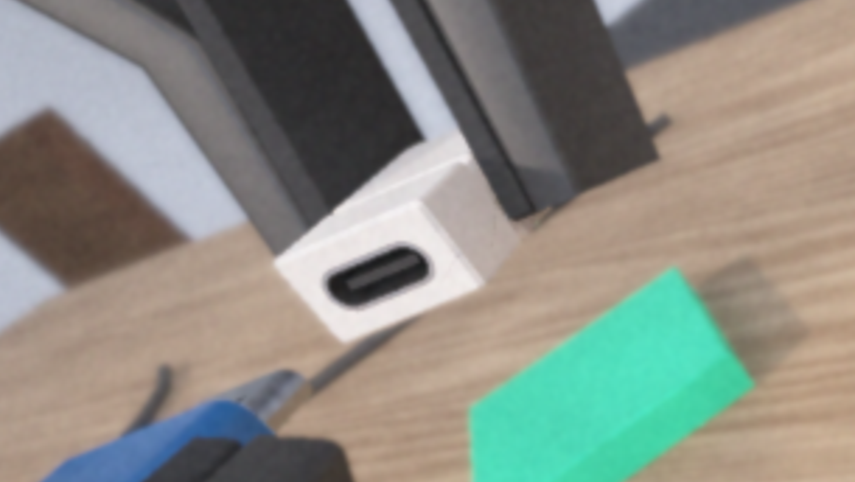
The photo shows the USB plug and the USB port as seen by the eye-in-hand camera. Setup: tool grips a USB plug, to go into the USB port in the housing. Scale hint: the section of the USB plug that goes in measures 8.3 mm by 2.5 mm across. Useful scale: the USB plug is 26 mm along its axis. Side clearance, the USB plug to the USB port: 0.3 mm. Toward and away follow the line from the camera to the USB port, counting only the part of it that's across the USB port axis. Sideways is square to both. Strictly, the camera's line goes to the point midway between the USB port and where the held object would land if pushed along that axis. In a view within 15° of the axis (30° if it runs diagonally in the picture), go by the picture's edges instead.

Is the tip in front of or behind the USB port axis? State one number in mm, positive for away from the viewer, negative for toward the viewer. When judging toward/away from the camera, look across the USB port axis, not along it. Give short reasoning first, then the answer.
Tip at (256, 398), USB port at (378, 276)
Gap along the axis ≈ 20.2 mm
Pushed straight in, it lands at (405, 250)
Its miss has a component of 37.7 px toward the viewer
Scale that way ≈ 10.41 px/mm
Offset = 37.7 / 10.41 = 3.6 mm
Answer: -3.6
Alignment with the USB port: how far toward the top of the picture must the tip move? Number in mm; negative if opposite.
0.0
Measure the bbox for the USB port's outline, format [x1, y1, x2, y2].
[327, 246, 429, 305]
